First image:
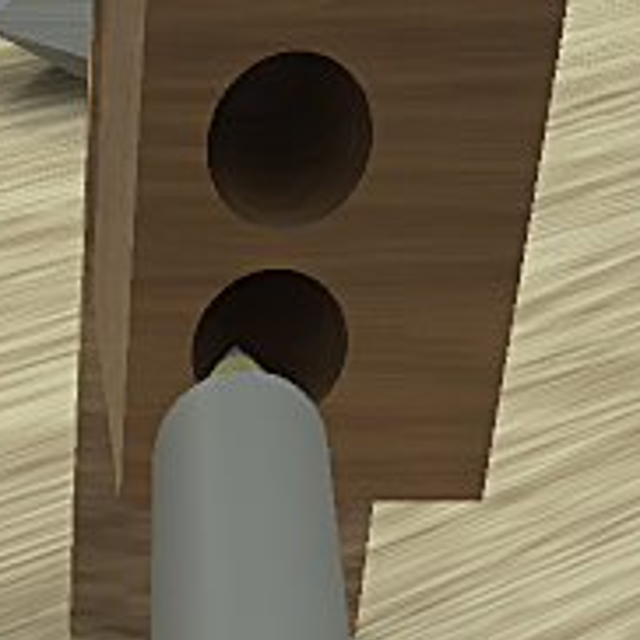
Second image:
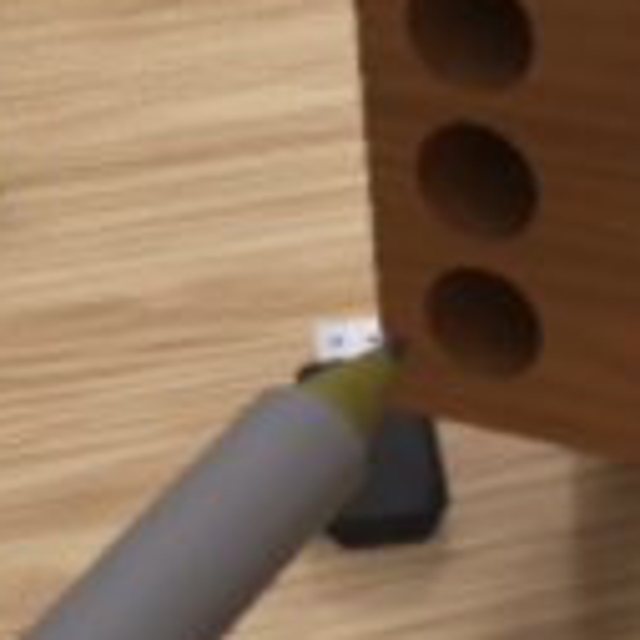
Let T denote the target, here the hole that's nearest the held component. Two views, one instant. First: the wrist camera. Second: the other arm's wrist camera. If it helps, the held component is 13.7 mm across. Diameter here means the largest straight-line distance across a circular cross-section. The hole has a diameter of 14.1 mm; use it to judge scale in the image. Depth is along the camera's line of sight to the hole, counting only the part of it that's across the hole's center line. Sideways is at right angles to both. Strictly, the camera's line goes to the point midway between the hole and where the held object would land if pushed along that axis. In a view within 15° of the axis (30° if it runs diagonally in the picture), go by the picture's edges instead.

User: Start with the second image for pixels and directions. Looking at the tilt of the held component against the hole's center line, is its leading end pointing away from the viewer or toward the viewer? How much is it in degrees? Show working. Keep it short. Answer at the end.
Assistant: If it were straight, the held component would be seen about 42° from end-on
It's seen about 46° from end-on
Its back end leans 46 - 42 = 4° away from the viewer, so its leading end points toward the viewer
Answer: Toward, 4 deg
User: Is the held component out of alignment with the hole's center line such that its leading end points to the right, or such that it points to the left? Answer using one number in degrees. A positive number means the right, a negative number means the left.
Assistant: 2
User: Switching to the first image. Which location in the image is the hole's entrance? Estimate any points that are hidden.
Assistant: (269, 349)
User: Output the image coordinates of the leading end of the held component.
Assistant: (235, 356)
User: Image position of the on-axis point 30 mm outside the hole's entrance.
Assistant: (309, 484)
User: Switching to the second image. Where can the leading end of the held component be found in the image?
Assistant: (402, 340)
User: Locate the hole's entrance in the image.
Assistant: (482, 323)
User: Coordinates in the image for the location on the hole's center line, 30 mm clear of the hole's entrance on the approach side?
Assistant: (361, 473)
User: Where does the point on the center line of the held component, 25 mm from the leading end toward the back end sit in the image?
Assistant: (278, 473)
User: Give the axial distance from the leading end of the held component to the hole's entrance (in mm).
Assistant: 10.6 mm
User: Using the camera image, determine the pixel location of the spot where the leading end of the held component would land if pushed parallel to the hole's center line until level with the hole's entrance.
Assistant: (444, 290)
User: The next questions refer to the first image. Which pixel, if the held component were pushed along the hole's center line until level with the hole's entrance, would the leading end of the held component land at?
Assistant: (223, 313)
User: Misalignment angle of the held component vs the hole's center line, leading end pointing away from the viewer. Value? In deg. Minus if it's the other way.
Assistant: -1
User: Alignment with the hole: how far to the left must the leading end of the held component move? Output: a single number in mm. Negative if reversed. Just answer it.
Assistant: -3.0
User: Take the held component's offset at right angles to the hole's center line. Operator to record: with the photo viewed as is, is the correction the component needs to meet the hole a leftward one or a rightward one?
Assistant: Rightward
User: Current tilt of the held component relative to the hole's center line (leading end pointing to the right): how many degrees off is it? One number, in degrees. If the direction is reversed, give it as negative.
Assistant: 5
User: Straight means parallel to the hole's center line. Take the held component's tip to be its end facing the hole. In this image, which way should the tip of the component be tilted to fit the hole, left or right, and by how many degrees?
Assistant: Left, 5 degrees
